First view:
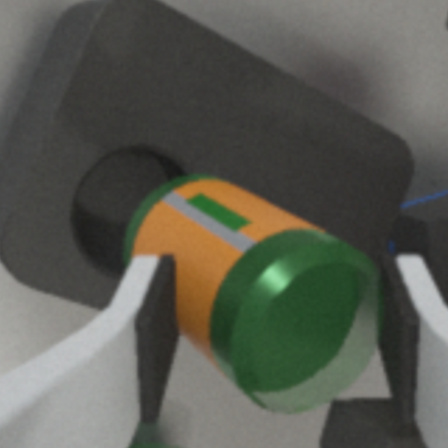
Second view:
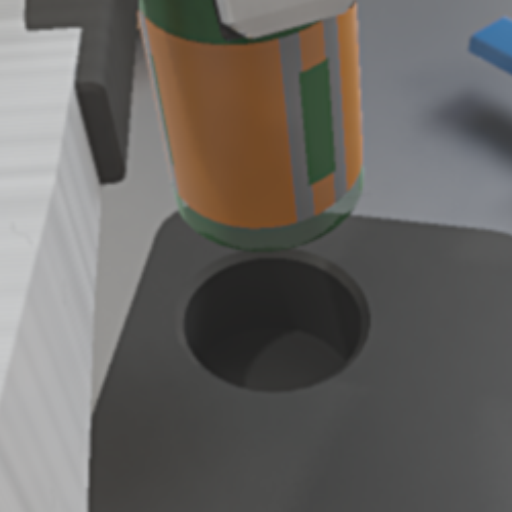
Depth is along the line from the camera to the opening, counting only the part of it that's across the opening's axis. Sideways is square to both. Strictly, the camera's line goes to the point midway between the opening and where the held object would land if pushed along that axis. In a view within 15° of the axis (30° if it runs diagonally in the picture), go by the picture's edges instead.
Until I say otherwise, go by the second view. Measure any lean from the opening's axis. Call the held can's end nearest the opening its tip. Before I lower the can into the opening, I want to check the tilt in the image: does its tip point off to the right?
Yes

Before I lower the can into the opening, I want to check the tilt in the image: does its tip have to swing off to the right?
No

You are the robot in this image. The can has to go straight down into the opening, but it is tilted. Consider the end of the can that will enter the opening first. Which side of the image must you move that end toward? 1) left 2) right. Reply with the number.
1

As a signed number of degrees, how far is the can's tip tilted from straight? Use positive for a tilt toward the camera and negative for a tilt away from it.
-4°

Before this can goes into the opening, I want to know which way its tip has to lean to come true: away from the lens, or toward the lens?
Toward the lens
